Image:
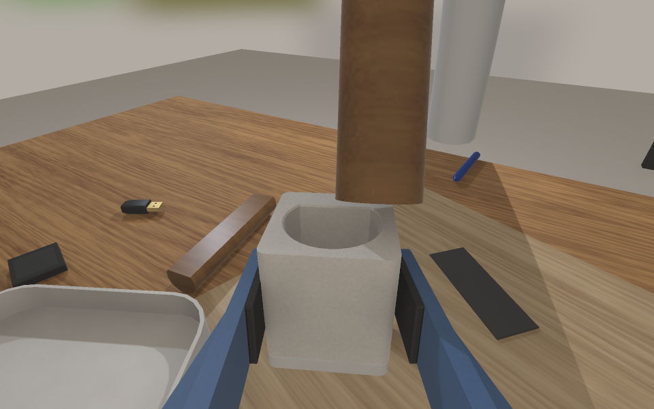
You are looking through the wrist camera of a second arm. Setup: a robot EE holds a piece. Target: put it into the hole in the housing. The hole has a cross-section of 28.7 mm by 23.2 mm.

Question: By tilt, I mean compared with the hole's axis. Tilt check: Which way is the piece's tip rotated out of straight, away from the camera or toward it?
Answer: The tip is rotated 22° toward the camera.
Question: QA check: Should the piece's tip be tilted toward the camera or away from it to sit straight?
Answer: The tip should be tilted 22° away from the camera.
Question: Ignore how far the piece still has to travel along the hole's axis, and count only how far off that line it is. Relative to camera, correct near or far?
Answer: Near
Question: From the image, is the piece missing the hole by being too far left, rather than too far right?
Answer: No
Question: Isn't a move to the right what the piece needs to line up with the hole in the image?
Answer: No
